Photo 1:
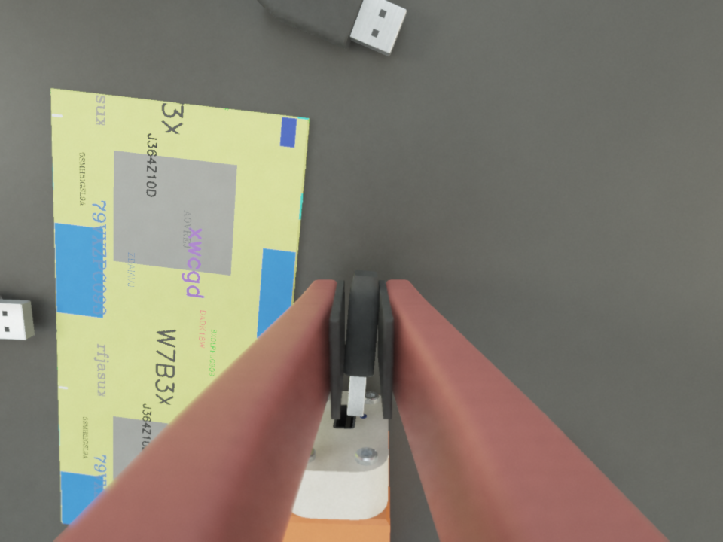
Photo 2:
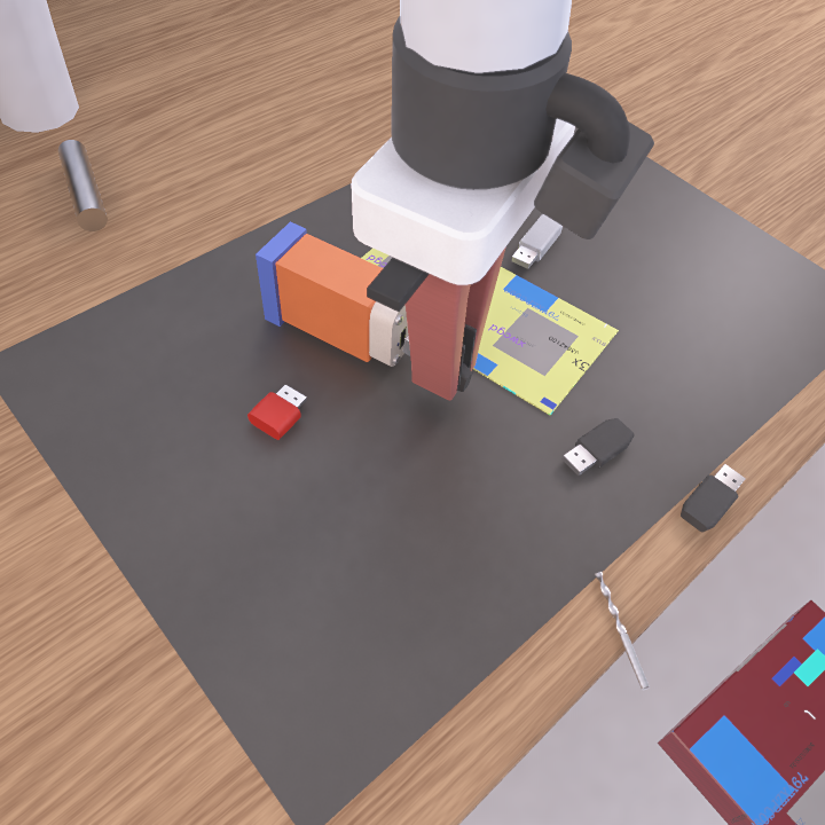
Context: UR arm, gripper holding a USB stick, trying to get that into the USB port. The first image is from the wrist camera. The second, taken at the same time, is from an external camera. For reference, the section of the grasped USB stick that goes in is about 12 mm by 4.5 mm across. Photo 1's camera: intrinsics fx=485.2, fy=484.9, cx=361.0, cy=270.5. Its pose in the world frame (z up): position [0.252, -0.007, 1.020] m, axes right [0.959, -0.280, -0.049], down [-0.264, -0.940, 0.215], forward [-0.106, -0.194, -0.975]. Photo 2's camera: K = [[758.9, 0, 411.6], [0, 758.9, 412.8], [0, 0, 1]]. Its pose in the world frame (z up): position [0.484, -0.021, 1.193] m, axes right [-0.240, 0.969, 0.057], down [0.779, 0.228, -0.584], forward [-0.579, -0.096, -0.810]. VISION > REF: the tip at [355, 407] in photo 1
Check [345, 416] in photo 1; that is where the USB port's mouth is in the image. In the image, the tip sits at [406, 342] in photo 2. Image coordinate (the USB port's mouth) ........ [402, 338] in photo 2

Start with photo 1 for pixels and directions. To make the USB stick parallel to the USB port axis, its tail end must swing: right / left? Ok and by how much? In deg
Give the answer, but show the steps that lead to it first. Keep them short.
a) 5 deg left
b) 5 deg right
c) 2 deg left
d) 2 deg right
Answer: Tip at [355, 407]
30 mm back along its center line: [363, 305]
If it were straight, that would be at [354, 307]
The difference has a component of 8.7 px right
At about 3.61 px/mm, that's 8.7 / 3.61 = 2.4 mm
Its tail end leans asin(2.4 / 30) = 5° that way, so its tip points left
Final answer: a
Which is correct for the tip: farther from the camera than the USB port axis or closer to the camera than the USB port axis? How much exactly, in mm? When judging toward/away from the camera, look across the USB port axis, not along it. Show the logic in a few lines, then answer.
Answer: Photo 1: tip at [355, 407], USB port at [345, 416]
Photo 2: tip at [406, 342], USB port at [402, 338]
Let g be the gap along the axis, d the offset away from photo 1's camera, and s the offset to the right in photo 1
s ≈ 2.8 mm
In photo 1 it looks 2.3 mm out along the axis: 0.87 g + 0.49 d - 0.01 s = 2.3
In photo 2 it looks 1.4 mm across the axis (down is positive): 0.56 d + 0.83 s = 1.4
Solving: g = 3.6 mm, d = -1.6 mm
Final answer: closer, 1.6 mm
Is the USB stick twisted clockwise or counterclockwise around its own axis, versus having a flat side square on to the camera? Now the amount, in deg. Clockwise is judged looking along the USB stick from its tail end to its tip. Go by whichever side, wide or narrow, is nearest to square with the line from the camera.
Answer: counterclockwise, 1 deg
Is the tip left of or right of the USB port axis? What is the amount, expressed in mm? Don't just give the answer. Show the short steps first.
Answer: Tip at [355, 407], USB port at [345, 416]
Gap along the axis ≈ 3.6 mm
Pushed straight in, it lands at [355, 419]
Its miss has a component of 9.7 px right
Scale that way ≈ 3.44 px/mm
Offset = 9.7 / 3.44 = 2.8 mm
Final answer: right, 2.8 mm
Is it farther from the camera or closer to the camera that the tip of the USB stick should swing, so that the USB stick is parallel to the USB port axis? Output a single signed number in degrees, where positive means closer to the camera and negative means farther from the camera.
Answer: -6
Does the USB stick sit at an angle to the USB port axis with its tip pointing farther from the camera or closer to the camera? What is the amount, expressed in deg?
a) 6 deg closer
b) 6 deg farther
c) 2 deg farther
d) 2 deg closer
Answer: a
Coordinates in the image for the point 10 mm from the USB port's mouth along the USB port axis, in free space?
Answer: [345, 384]
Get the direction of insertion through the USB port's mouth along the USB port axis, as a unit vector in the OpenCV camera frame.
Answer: [0.00, 0.98, 0.22]
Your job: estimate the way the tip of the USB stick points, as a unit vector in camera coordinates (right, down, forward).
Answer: [-0.08, 0.99, 0.11]
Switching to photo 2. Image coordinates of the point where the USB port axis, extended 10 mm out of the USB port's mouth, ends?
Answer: [419, 345]
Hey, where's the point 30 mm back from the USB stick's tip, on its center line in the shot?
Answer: [453, 373]
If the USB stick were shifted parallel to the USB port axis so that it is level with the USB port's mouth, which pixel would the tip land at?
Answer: [400, 339]
